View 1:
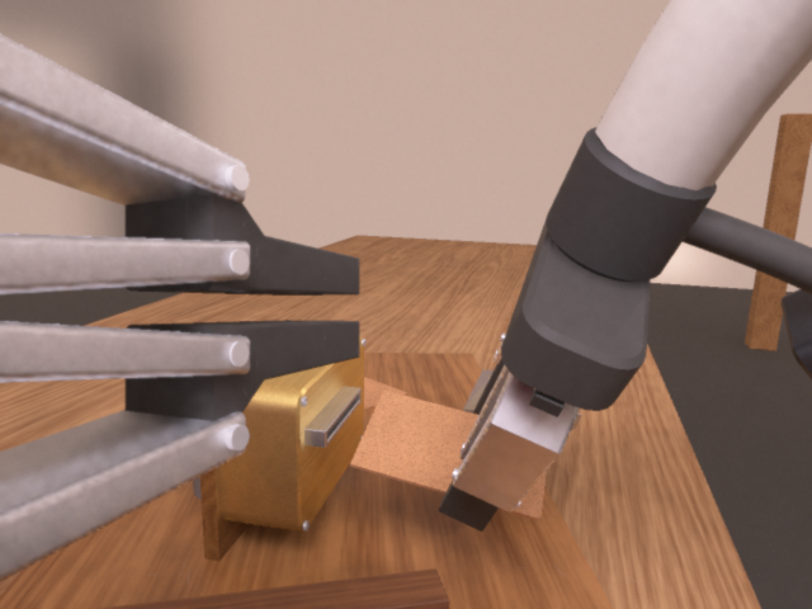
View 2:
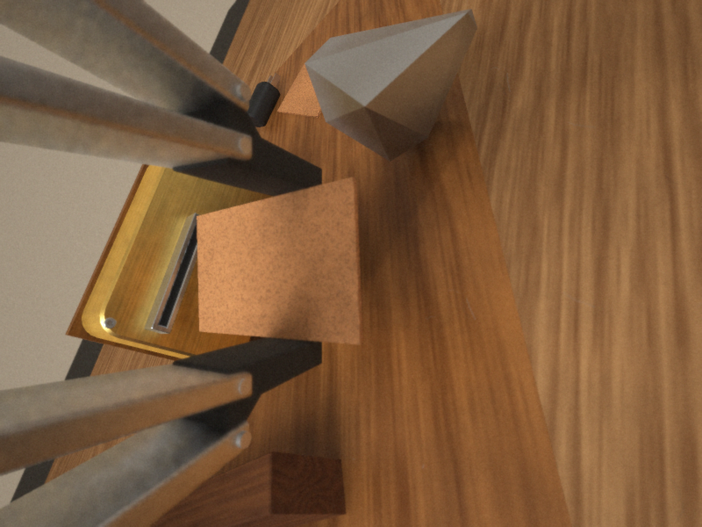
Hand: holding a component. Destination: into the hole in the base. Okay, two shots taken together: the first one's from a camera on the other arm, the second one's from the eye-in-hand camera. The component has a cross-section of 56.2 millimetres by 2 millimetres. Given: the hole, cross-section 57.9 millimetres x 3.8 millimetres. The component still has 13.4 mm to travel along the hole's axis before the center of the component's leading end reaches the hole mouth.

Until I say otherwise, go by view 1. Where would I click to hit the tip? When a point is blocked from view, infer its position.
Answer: (367, 425)
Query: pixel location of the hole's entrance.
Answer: (345, 415)
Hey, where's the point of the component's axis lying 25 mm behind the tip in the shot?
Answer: (411, 437)
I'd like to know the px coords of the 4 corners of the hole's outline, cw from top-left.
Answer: (360, 393), (360, 399), (327, 441), (327, 434)
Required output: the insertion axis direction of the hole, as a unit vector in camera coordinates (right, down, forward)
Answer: [-0.98, -0.07, 0.21]
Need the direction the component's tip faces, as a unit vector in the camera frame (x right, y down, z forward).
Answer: [-0.96, -0.23, 0.18]
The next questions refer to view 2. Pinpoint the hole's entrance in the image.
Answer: (183, 270)
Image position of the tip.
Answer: (199, 273)
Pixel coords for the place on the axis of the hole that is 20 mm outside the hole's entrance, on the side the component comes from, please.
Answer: (199, 265)
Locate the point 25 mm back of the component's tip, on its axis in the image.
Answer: (230, 270)
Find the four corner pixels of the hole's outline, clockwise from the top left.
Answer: (198, 218), (205, 222), (166, 326), (159, 324)
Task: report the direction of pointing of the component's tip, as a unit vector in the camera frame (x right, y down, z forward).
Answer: [-0.78, 0.06, 0.62]
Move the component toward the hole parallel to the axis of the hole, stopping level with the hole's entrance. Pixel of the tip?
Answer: (188, 276)
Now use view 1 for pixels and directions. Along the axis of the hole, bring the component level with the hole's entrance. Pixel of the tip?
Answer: (344, 423)
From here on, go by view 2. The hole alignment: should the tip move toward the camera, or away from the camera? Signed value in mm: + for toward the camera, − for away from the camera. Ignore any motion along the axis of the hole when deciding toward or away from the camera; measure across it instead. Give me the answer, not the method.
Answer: 1.7
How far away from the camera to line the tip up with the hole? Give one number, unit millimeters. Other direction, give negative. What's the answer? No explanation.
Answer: -1.7
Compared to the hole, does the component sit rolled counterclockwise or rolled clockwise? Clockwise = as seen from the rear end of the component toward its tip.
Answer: Counterclockwise
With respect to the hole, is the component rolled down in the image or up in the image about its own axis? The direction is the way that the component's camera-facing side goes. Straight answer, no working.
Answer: Down
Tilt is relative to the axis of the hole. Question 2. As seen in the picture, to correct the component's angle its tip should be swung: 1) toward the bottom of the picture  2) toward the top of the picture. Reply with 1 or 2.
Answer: 1
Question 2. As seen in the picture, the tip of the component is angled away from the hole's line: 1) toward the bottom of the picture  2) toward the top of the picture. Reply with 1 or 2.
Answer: 2
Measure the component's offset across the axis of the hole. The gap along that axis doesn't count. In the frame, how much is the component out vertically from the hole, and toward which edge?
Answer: 3.7 mm, toward the bottom edge
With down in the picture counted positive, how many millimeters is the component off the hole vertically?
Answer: 3.7 mm
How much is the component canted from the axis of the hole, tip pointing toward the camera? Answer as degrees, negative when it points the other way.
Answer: 7
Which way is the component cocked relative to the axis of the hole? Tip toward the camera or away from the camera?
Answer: Toward
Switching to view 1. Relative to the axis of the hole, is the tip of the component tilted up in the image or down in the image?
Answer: Up
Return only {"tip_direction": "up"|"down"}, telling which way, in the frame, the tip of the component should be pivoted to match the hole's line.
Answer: {"tip_direction": "down"}
